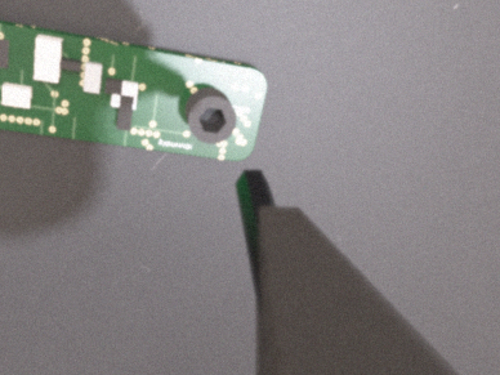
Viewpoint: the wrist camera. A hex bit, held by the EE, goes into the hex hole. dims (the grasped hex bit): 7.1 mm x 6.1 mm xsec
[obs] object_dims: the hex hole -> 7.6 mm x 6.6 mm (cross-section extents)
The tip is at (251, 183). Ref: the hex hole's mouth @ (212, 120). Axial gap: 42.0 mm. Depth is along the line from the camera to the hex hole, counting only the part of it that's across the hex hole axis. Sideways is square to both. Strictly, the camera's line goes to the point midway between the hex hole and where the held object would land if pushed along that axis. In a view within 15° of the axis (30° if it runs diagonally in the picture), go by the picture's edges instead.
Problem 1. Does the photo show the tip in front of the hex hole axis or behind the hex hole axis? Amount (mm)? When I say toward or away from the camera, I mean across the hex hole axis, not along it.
behind, 1.4 mm
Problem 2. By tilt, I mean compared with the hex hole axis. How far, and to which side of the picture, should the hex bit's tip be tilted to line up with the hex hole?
4° to the left
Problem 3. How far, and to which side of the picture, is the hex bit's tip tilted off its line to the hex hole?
4° to the right
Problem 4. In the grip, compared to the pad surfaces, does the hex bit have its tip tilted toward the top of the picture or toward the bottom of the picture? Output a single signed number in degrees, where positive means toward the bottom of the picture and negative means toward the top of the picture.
1
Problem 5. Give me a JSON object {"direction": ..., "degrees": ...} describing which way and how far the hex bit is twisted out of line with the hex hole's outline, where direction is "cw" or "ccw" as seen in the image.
{"direction": "ccw", "degrees": 9}
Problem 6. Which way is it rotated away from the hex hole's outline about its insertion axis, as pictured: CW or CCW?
CCW
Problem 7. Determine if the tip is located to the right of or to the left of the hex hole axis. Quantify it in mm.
right, 2.4 mm
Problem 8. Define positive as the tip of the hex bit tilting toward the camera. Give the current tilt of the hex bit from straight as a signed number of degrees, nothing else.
-4
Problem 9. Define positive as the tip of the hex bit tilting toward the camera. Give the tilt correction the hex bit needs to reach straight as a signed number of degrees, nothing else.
4
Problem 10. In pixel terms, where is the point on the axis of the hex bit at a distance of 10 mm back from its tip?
(256, 201)
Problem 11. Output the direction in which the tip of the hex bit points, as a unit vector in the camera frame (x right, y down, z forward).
[-0.09, -0.45, 0.89]
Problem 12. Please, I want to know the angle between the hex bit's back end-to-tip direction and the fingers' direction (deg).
3°
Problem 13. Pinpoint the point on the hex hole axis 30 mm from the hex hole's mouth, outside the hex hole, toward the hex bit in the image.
(230, 161)
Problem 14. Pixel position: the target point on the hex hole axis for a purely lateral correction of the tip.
(238, 182)
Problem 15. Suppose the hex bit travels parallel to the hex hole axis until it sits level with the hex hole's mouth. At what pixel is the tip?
(222, 121)
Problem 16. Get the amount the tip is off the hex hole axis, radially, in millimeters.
2.7 mm
